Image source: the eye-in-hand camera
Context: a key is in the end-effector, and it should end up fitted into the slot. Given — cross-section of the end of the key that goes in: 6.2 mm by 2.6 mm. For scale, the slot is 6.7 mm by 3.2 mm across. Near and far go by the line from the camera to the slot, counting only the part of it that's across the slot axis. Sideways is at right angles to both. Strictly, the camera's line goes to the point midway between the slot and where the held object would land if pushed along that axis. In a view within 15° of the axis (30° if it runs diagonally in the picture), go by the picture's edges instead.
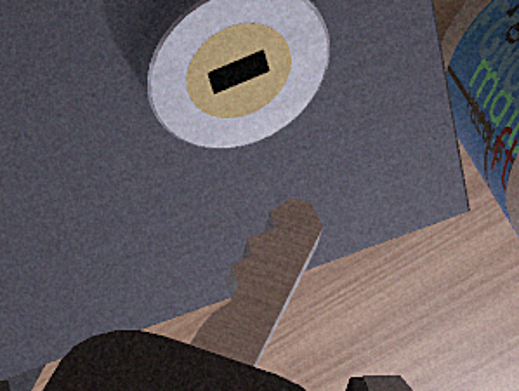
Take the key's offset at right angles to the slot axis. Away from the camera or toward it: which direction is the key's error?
Toward the camera.

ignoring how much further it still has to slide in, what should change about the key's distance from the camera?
make it farther

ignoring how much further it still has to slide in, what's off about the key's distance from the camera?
it's too close

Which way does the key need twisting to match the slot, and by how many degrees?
Counterclockwise, 25.8°

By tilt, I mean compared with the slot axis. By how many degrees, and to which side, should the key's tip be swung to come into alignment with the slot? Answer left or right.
28.7 degrees, left

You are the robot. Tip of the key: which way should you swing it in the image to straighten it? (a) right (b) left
b
